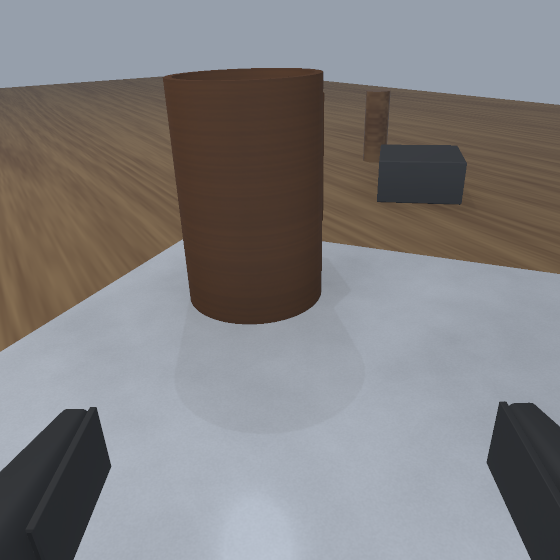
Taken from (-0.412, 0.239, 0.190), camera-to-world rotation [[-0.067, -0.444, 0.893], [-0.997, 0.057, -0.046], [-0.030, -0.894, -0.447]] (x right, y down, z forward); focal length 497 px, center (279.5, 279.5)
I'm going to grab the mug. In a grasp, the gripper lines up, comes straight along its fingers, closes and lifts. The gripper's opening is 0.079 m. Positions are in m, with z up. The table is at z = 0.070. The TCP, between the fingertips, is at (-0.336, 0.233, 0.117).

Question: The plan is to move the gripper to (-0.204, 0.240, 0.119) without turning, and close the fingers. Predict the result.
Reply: It slips out as the fingers close.
